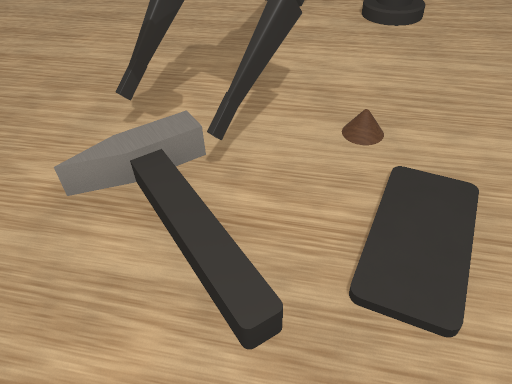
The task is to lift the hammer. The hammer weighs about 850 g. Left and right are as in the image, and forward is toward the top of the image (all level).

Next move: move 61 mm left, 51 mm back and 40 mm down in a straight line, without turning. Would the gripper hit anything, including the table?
Yes
